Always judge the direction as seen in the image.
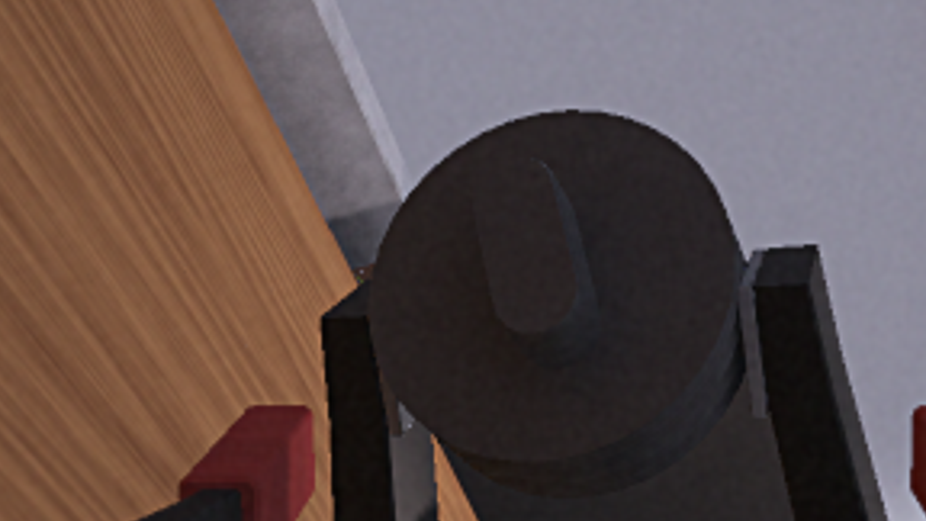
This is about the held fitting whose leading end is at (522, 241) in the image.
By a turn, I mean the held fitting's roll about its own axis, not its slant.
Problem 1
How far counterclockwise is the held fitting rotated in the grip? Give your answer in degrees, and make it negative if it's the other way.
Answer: 15
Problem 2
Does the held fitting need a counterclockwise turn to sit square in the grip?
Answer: No
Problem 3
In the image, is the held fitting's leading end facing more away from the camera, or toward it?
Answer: Toward
